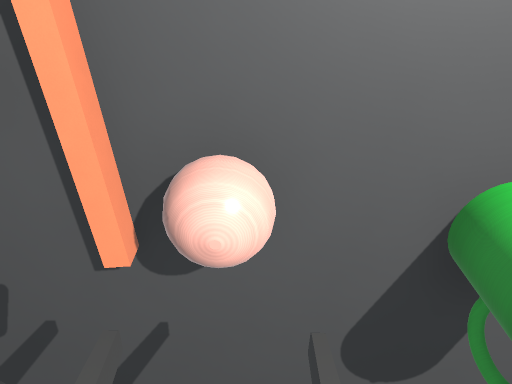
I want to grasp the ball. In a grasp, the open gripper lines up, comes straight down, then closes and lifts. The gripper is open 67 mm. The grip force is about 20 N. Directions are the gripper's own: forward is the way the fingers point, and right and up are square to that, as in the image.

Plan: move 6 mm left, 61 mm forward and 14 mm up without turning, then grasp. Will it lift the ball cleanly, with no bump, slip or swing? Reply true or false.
false

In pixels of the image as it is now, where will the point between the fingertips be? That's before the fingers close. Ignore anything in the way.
(213, 216)

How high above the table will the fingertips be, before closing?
56 mm
